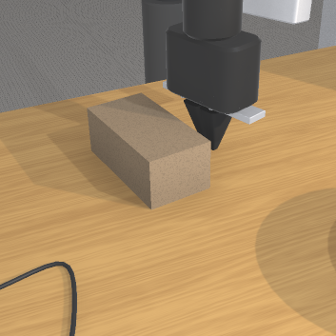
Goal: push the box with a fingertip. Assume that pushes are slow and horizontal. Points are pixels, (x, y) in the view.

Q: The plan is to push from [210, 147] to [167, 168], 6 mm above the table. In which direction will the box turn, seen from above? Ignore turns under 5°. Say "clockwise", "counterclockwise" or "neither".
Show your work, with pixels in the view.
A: In the view, it goes mostly left.
The center of mass is at [146, 146]. Projected to the push's height, it's at [146, 162].
The push's line passes below the center of mass.
Pushing left, below the center of mass, turns it clockwise.
Answer: clockwise
